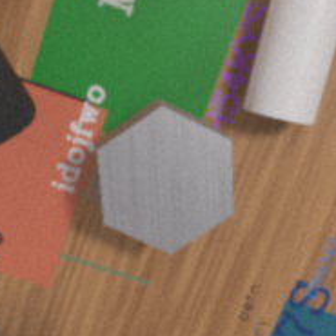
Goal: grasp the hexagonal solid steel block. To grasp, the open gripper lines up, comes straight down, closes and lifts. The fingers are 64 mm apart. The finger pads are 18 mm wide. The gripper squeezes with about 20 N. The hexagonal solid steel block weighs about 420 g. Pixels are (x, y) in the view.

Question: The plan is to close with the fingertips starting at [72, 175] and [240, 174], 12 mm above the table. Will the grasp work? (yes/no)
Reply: yes
